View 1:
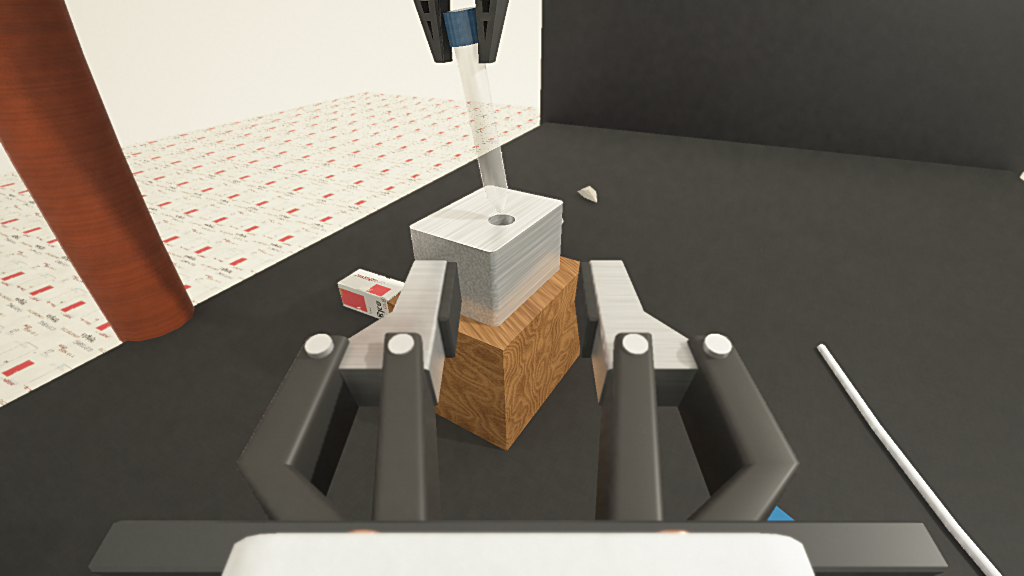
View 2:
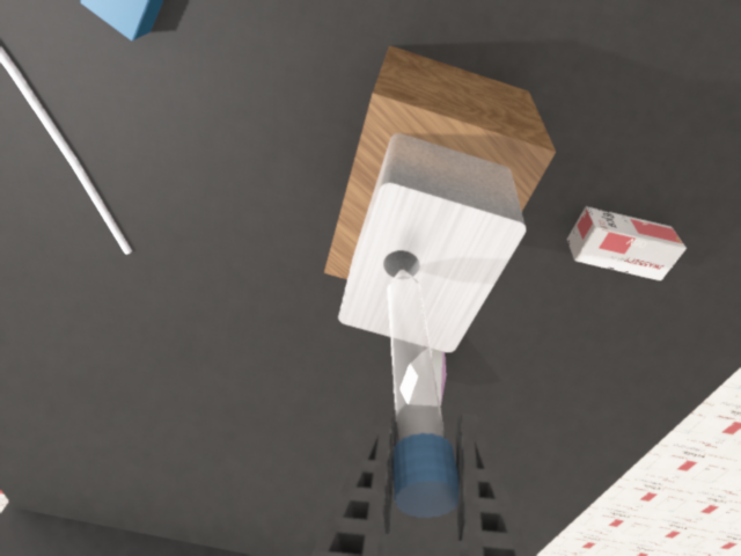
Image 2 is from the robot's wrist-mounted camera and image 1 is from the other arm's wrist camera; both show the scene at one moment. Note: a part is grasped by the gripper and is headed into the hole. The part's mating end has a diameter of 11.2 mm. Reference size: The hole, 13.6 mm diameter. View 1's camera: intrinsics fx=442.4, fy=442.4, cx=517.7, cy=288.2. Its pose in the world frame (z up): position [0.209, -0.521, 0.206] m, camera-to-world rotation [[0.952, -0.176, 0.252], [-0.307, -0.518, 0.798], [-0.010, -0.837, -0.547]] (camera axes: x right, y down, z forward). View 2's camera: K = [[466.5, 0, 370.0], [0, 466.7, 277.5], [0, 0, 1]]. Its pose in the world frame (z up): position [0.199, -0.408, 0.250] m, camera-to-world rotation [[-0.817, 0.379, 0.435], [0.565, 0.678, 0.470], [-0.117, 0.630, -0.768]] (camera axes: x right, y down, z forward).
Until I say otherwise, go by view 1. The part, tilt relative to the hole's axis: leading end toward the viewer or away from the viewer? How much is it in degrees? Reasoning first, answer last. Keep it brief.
Leading end at (500, 211)
50 mm back along its center line: (479, 107)
If it were straight, that would be at (496, 104)
The difference has a component of 1.0 px toward the viewer
At about 0.46 px/mm, that's 1.0 / 0.46 = 2.2 mm
Its rear end leans asin(2.2 / 50) = 3° that way, so its leading end points away from the viewer
Answer: Away, 3°

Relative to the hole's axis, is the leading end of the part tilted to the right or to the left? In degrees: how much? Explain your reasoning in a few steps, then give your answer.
Leading end at (500, 211)
50 mm back along its center line: (479, 107)
If it were straight, that would be at (496, 104)
The difference has a component of 16.8 px to the left
At about 2.32 px/mm, that's 16.8 / 2.32 = 7.2 mm
Its rear end leans asin(7.2 / 50) = 8° that way, so its leading end points to the right
Answer: Right, 8°

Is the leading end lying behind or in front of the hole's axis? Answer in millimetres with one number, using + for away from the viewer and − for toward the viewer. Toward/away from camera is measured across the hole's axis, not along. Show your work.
View 1: leading end at (500, 211), hole at (501, 219)
View 2: leading end at (402, 273), hole at (401, 265)
Let g be the gap along the axis, d the offset away from view 1's camera, and s the offset to the right in view 1
s ≈ -0.5 mm
In view 1 it looks 3.9 mm out along the axis: 0.91 g + 0.41 d = 3.9
In view 2 it looks 2.8 mm out along the axis: 0.61 g + 0.73 d + 0.29 s = 2.8
Solving: g = 4.0 mm, d = 0.7 mm
Answer: 0.7
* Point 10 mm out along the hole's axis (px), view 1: (500, 200)
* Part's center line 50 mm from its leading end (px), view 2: (413, 374)
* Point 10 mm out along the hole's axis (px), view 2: (399, 282)
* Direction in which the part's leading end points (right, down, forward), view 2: [-0.01, -0.56, 0.83]
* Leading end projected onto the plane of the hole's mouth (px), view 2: (403, 266)
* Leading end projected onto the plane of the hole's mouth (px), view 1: (500, 219)

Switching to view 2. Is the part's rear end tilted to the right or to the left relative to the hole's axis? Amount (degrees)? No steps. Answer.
Right, 7°

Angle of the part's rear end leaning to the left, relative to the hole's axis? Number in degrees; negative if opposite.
-7
